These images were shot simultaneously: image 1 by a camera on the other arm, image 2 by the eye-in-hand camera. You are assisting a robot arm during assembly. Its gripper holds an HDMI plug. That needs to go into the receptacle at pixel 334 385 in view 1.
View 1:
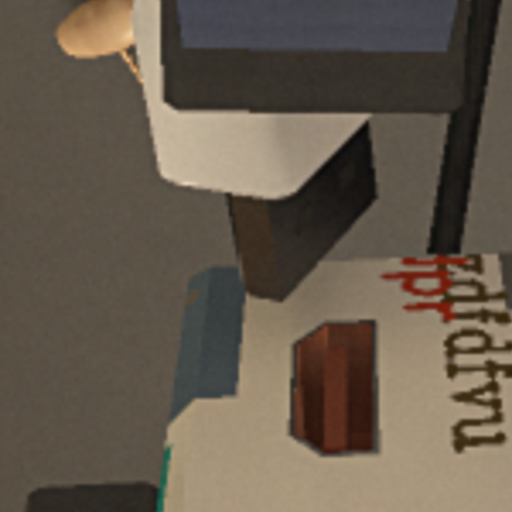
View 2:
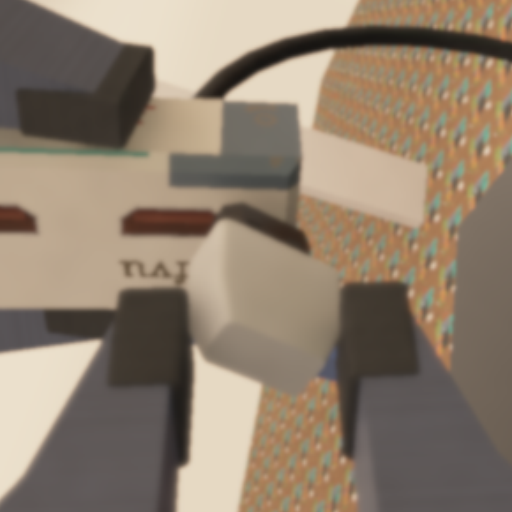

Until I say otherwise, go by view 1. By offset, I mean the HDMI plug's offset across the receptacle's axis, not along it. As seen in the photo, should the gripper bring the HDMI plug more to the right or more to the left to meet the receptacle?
It should bring it more to the right.

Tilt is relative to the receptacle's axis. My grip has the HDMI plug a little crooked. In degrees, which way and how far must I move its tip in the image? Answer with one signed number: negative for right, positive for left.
3°

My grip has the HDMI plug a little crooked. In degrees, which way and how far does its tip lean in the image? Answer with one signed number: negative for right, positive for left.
-3°

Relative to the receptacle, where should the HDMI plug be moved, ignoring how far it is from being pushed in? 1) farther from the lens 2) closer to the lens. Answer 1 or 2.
2

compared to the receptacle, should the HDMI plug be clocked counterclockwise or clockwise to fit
counterclockwise

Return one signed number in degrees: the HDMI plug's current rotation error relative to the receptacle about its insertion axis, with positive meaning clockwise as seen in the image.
28

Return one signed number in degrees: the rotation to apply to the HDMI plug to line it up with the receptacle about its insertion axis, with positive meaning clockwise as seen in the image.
-28
